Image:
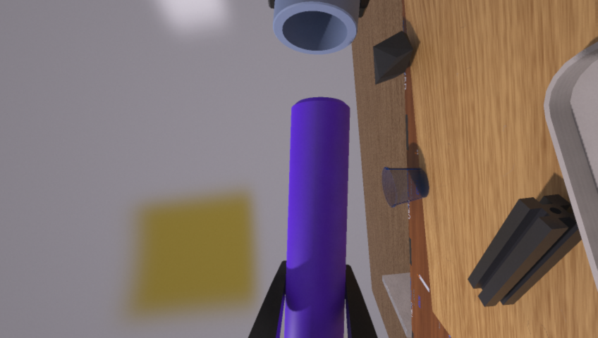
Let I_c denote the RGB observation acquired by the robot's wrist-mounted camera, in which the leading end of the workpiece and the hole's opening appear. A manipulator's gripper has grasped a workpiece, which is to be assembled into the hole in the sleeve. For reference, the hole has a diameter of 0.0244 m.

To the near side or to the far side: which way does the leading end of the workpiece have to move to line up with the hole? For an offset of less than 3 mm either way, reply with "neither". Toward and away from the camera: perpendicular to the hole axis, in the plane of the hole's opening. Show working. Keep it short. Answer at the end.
Tip at (320, 104), hole at (314, 33)
Gap along the axis ≈ 24.2 mm
Pushed straight in, it lands at (325, 47)
Its miss has a component of 12.7 px to the far side
Scale that way ≈ 1.45 px/mm
Offset = 12.7 / 1.45 = 8.8 mm
=> Near side

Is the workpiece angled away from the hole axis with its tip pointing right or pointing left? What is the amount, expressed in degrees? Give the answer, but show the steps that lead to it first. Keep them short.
Tip at (320, 104)
50 mm back along its center line: (316, 225)
If it were straight, that would be at (310, 225)
The difference has a component of 6.8 px right
At about 2.44 px/mm, that's 6.8 / 2.44 = 2.8 mm
Its back end leans asin(2.8 / 50) = 3° that way, so its tip points left
=> Left, 3°
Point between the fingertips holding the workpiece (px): (315, 266)
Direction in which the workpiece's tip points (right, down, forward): [0.03, -1.00, 0.01]
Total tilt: 3°
